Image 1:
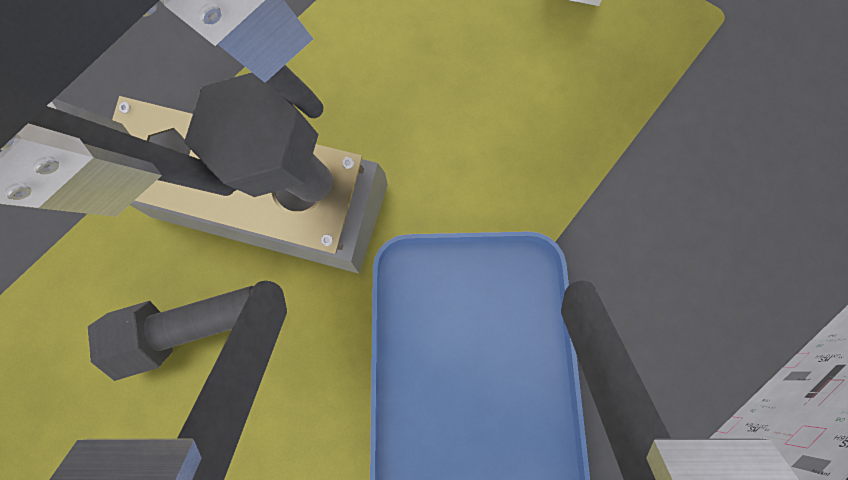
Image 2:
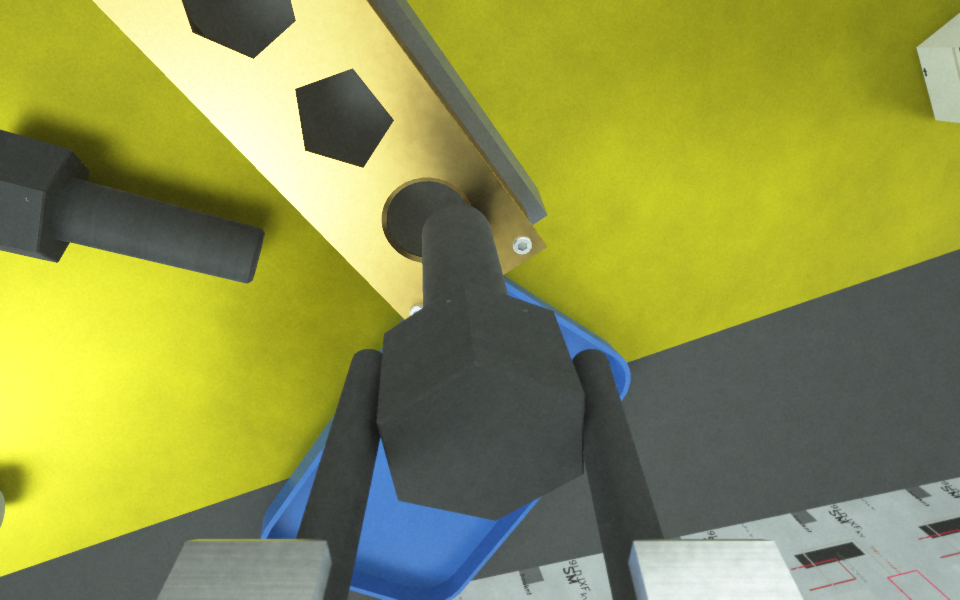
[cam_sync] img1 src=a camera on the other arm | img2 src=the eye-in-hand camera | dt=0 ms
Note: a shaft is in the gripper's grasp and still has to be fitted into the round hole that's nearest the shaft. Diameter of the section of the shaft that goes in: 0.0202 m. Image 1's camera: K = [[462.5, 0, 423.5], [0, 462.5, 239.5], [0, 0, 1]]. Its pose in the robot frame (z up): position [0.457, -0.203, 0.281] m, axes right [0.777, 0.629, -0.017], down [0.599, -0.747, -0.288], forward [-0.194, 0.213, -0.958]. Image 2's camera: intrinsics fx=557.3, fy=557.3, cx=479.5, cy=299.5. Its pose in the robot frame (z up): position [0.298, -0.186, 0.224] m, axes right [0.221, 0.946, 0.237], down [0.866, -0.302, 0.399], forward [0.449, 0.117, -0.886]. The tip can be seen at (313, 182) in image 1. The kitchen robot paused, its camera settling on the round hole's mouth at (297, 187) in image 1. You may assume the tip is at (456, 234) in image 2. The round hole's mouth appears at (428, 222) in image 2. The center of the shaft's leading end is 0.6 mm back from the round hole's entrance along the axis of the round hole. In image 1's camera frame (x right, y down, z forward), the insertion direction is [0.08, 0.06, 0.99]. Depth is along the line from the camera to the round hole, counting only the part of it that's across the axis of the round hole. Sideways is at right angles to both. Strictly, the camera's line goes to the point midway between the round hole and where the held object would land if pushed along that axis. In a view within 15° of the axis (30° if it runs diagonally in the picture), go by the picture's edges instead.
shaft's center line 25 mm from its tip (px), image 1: (297, 170)
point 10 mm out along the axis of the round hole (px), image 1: (289, 183)
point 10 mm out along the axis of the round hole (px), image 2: (427, 237)
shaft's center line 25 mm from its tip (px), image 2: (462, 277)
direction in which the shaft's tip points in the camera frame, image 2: [-0.10, -0.53, 0.84]
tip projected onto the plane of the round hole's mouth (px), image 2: (456, 233)
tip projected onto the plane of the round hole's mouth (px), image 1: (313, 182)
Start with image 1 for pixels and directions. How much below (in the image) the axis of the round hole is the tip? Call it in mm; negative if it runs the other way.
-6.1
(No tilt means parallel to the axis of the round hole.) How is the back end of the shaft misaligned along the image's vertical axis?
Tilted up
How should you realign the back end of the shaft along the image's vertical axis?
Tilt it down
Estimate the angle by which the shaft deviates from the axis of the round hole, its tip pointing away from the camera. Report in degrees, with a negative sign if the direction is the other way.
1
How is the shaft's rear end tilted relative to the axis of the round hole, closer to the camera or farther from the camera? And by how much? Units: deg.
1 degree closer
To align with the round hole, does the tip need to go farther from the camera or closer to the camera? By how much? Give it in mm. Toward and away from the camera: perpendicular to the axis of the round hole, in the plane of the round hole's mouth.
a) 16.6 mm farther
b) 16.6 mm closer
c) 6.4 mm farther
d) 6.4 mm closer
c
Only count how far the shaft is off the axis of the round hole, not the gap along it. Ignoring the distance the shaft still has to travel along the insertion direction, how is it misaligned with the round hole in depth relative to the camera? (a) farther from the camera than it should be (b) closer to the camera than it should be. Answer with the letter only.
b
